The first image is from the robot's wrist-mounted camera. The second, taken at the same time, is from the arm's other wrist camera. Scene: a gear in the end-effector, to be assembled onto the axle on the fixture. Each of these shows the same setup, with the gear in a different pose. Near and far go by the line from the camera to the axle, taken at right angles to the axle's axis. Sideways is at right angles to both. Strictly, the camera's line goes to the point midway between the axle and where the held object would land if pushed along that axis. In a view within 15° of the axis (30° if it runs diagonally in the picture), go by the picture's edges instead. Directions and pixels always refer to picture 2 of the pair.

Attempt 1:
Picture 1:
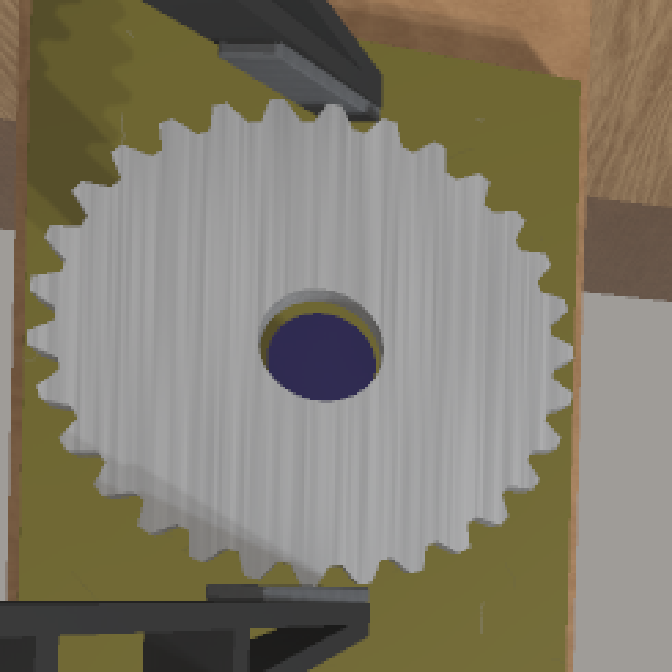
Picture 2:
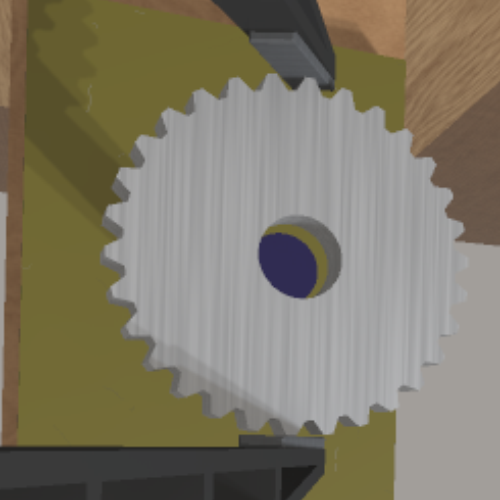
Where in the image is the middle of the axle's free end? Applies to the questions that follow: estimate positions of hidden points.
[281, 269]

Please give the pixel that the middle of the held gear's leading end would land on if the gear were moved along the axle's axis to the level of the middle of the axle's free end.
[280, 269]

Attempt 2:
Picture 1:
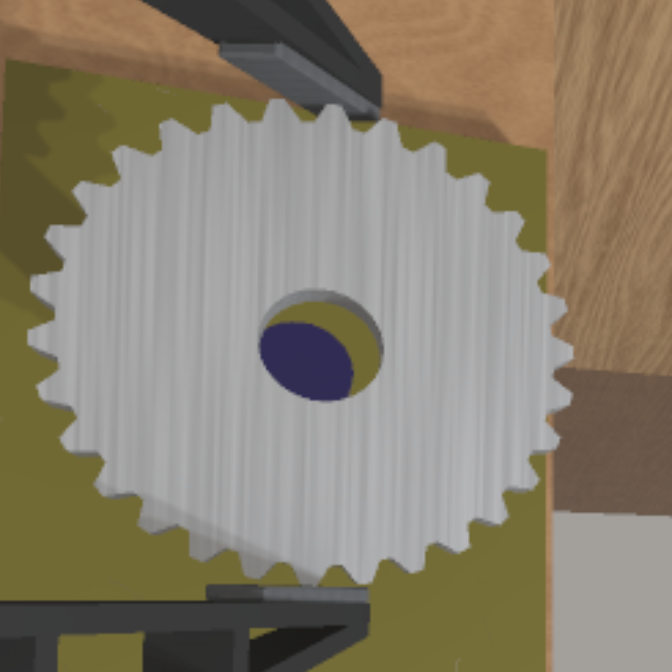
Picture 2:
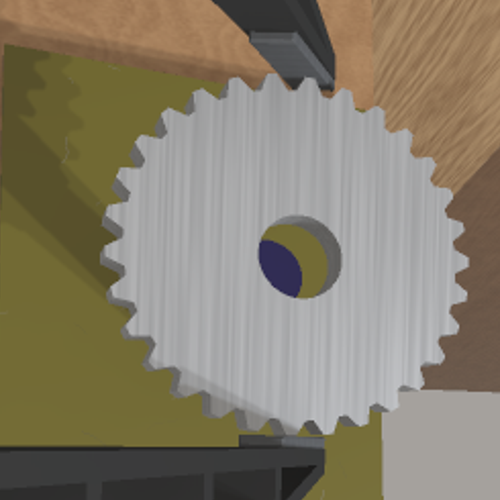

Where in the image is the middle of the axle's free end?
[266, 274]

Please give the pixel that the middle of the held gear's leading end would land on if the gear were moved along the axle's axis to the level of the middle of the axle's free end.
[278, 274]

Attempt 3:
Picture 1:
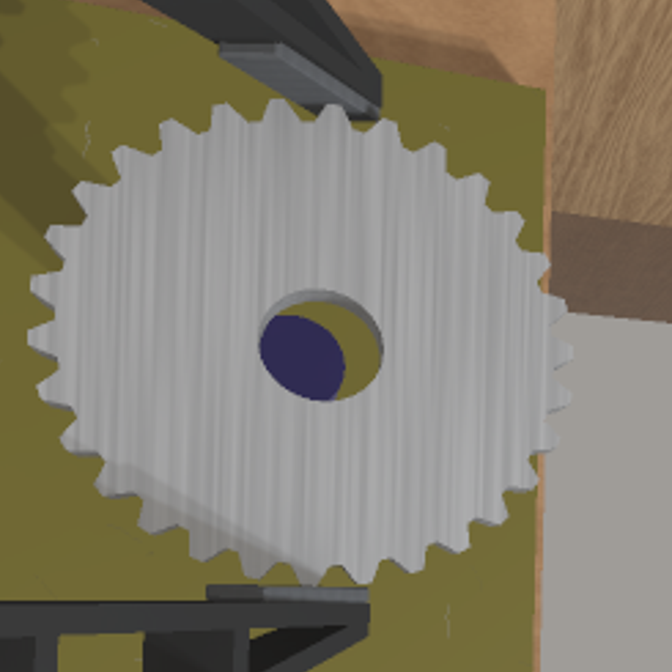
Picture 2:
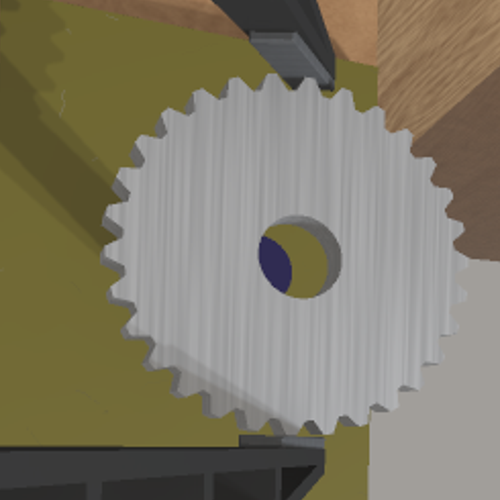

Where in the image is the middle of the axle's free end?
[256, 270]

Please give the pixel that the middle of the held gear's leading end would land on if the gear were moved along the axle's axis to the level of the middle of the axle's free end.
[273, 272]

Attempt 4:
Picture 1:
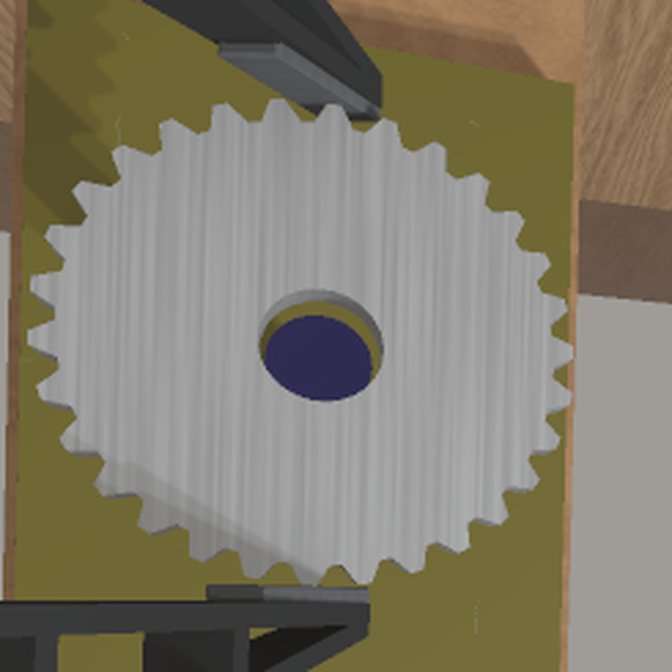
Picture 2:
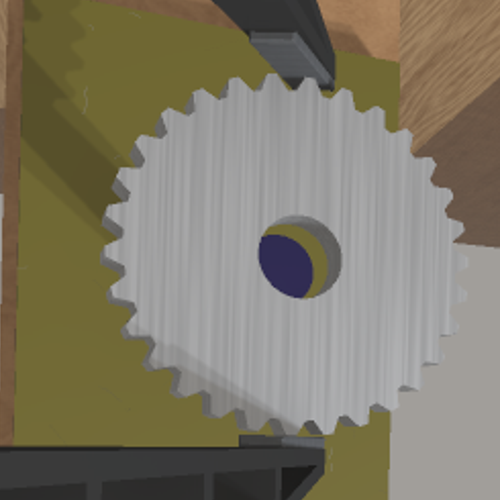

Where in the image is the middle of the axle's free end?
[277, 270]

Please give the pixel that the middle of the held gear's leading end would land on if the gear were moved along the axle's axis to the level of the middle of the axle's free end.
[277, 270]
